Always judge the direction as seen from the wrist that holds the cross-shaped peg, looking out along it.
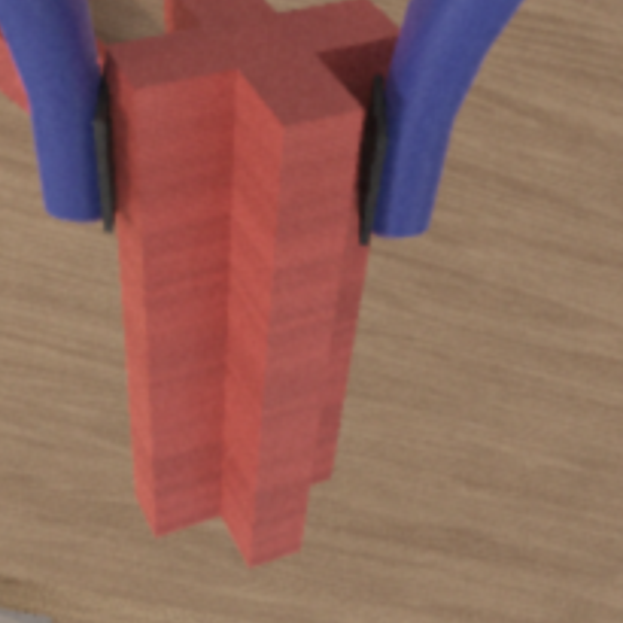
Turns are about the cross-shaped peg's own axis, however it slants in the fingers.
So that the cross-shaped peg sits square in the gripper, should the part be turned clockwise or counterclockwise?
clockwise
